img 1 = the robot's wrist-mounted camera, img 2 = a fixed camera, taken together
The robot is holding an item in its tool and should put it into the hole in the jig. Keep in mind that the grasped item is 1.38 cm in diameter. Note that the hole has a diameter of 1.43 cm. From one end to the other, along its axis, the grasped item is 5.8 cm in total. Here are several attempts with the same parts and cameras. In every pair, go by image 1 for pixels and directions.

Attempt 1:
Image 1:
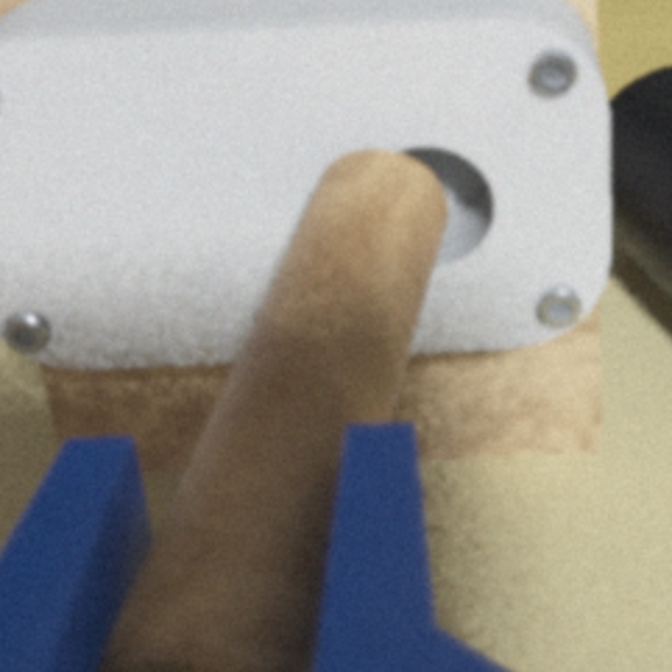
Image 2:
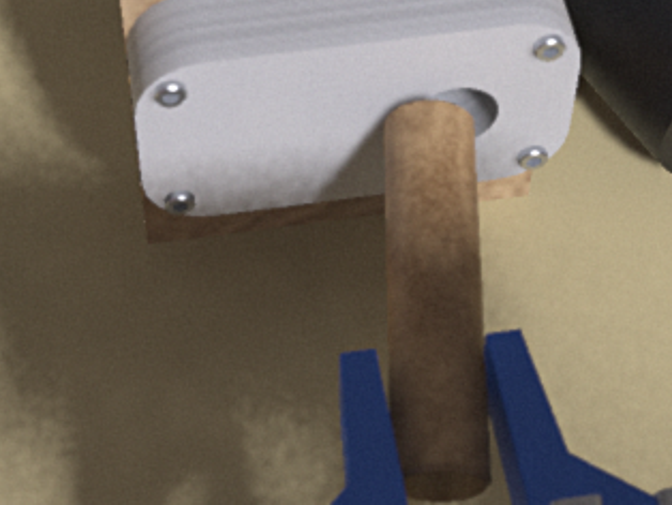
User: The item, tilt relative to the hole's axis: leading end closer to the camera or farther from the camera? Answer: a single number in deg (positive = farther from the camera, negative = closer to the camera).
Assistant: -8.0
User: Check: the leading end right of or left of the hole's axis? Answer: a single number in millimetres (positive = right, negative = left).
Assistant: -4.4
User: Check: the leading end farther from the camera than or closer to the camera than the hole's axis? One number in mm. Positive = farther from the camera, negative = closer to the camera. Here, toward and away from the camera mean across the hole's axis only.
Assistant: -1.2
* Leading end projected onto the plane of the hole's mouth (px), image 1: (384, 194)
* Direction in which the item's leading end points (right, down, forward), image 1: [0.12, -0.52, 0.85]

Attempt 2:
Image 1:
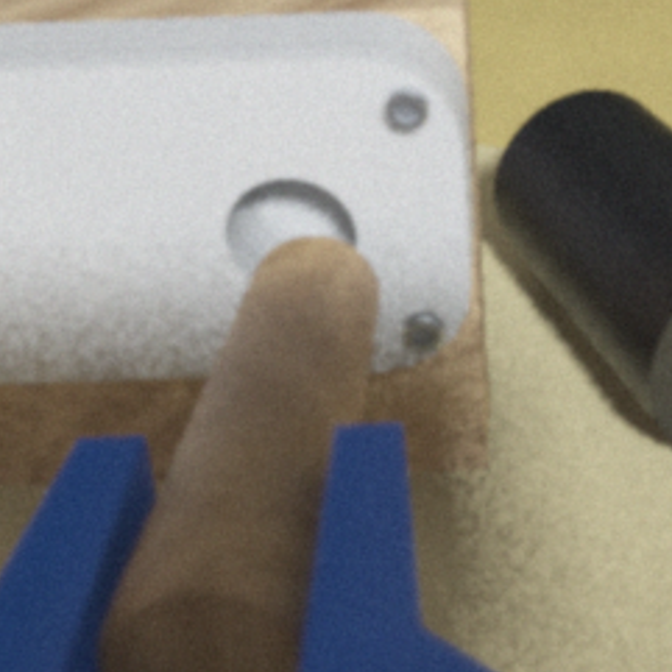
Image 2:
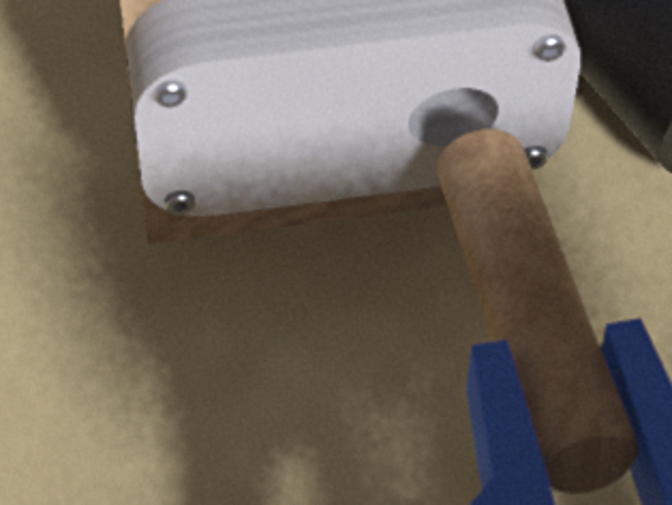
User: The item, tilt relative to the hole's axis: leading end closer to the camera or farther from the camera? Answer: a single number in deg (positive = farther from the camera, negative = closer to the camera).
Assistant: 8.6
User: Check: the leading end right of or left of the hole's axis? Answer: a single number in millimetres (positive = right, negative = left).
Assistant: 4.1
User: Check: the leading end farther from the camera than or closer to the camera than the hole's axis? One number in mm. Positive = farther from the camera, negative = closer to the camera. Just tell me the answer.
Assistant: 2.6
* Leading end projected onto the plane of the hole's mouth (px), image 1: (323, 265)
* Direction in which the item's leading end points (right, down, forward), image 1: [-0.03, -0.27, 0.96]

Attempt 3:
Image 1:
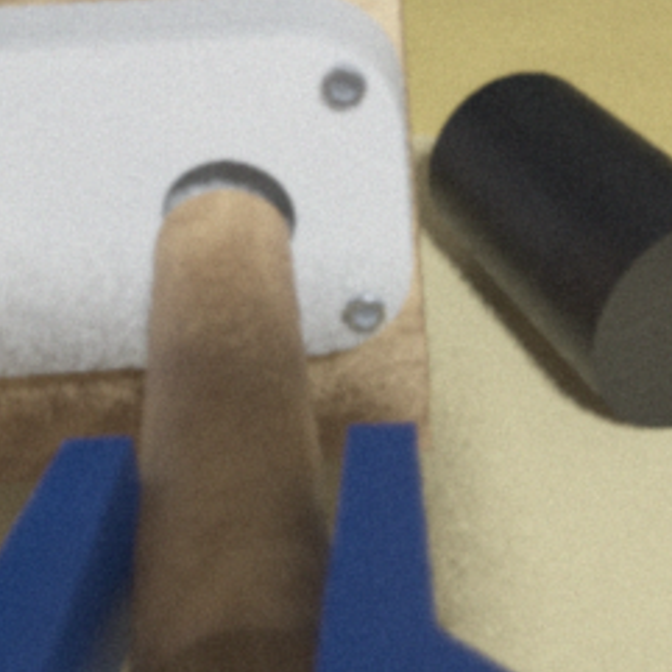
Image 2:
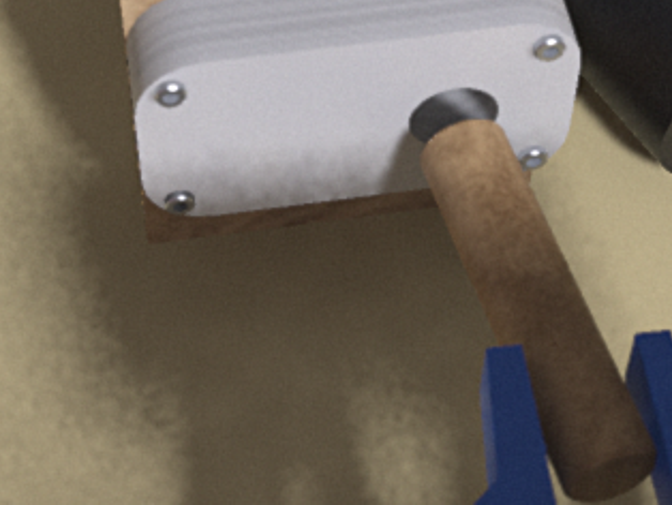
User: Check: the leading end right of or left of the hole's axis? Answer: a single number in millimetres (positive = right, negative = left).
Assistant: 0.1
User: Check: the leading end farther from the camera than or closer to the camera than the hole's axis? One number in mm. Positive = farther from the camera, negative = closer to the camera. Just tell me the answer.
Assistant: 0.2
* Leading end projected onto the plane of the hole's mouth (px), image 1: (229, 220)
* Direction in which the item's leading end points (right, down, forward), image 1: [-0.22, -0.40, 0.89]

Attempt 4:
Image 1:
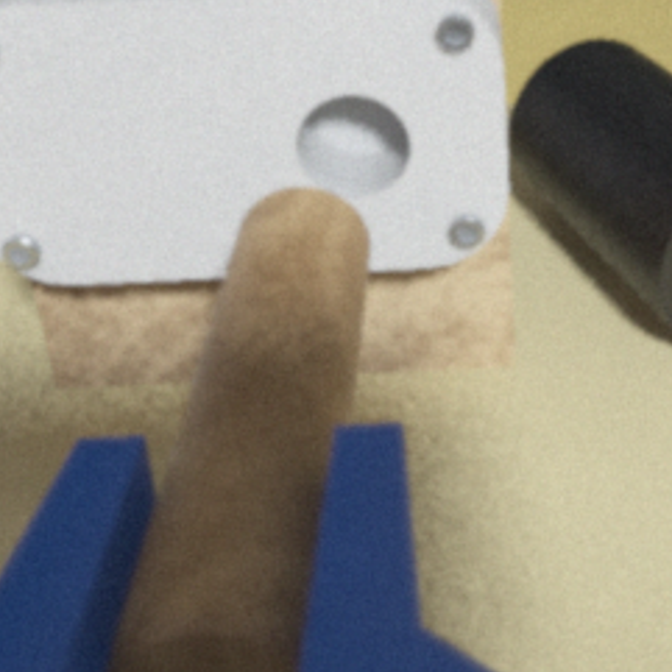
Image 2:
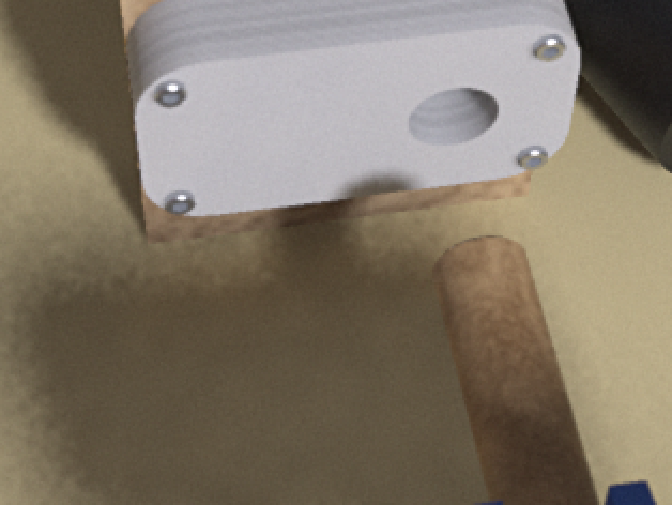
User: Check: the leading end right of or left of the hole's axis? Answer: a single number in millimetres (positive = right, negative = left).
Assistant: -3.2
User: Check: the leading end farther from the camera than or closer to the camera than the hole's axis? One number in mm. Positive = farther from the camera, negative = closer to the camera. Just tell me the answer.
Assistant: -2.2
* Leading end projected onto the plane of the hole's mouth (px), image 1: (330, 126)
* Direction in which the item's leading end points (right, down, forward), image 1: [-0.05, -0.41, 0.91]
